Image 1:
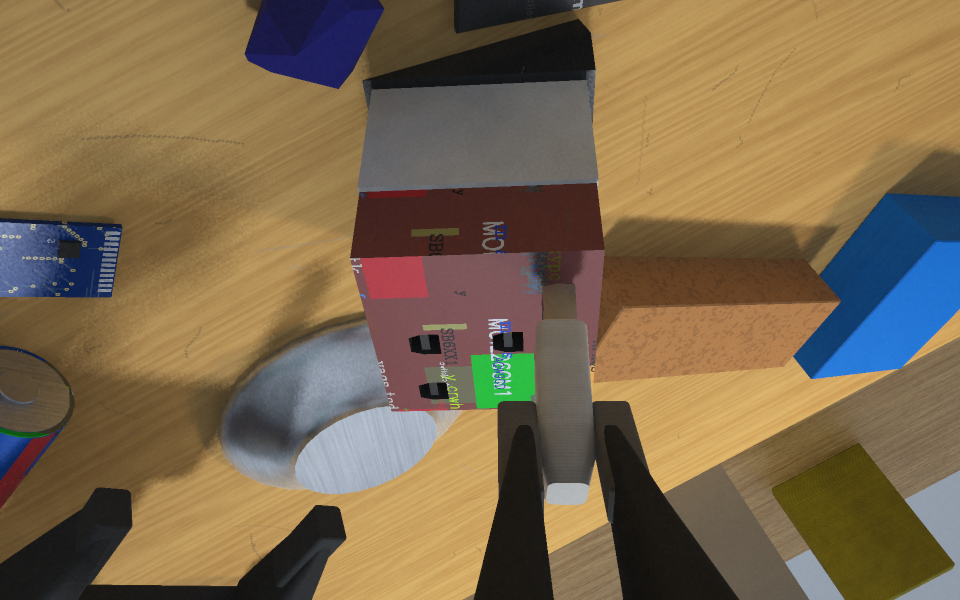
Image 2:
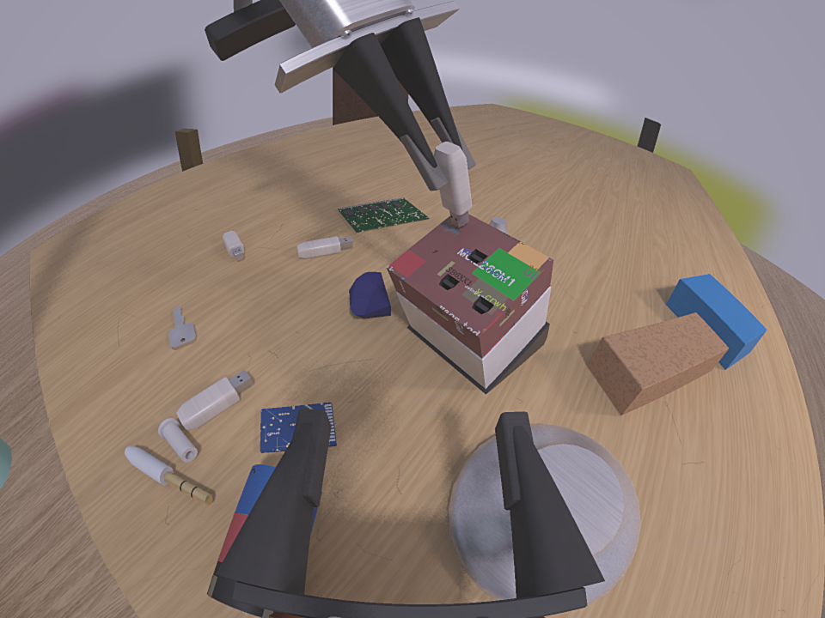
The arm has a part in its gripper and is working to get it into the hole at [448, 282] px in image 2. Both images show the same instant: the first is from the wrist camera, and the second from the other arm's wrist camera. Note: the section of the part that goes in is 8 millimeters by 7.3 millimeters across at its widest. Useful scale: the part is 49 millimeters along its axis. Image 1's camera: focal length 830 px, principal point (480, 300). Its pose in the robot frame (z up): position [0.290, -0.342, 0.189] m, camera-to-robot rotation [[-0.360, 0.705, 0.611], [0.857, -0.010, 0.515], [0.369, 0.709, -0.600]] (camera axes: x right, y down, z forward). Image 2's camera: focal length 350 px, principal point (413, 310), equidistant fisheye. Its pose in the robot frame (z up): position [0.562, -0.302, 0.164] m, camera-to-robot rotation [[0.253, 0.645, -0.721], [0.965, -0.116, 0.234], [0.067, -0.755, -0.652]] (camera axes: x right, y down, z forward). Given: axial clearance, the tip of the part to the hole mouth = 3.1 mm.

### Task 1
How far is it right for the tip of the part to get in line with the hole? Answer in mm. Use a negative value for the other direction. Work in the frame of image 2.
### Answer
-12.0

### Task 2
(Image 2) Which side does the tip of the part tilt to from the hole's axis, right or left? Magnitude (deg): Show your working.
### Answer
Tip at (459, 221)
30 mm back along its center line: (453, 179)
If it were straight, that would be at (451, 178)
The difference has a component of 1.0 px right
At about 2.0 px/mm, that's 1.0 / 2.0 = 0.5 mm
Its tail end leans asin(0.5 / 30) = 1° that way, so its tip points left
Answer: left, 1°

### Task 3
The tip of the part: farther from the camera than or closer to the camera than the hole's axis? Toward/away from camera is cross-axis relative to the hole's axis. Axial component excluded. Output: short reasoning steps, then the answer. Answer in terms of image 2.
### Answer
Image 2: tip at (459, 221), hole at (448, 282)
Image 1: tip at (557, 293), hole at (424, 344)
Let g be the gap along the axis, d the offset away from image 2's camera, and s the offset to the right in image 2
s ≈ 12.0 mm
In image 2 it looks 31.6 mm out along the axis: 0.63 g + 0.77 d - 0.04 s = 31.6
In image 1 it looks -13.6 mm out along the axis: 0.81 g - 0.5 d + 0.29 s = -13.6
Solving: g = 3.1 mm, d = 39.1 mm
Answer: farther

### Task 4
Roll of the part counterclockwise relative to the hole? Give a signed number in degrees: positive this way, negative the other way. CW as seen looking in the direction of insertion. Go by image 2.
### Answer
-3

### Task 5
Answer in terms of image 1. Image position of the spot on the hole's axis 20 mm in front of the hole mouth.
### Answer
(420, 411)

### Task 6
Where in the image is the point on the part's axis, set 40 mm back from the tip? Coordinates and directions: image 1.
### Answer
(565, 451)

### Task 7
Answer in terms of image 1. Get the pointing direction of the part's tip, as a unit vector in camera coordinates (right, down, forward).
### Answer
[0.02, -0.81, 0.59]

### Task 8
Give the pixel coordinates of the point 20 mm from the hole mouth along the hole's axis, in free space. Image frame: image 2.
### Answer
(441, 255)

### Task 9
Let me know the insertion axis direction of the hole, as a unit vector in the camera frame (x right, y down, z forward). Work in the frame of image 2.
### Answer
[0.22, 0.55, 0.80]

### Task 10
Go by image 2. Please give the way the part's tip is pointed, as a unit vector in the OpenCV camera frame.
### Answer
[0.20, 0.52, 0.83]

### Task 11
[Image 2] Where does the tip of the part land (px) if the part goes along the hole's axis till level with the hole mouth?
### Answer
(460, 225)

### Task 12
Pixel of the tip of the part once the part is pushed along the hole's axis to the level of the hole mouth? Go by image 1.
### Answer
(557, 283)

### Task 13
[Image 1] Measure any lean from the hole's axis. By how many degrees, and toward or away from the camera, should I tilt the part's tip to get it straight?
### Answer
3 degrees, away from the camera.

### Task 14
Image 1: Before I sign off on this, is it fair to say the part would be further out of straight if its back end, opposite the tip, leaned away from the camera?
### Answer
Yes

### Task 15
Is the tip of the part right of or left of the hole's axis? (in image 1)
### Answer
right

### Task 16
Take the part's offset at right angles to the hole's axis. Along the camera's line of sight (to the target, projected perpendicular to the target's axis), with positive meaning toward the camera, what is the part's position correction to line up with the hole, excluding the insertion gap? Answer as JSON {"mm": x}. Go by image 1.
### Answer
{"mm": -24.8}

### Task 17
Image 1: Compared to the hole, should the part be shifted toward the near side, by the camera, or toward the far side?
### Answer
Toward the far side, 24.8 mm.
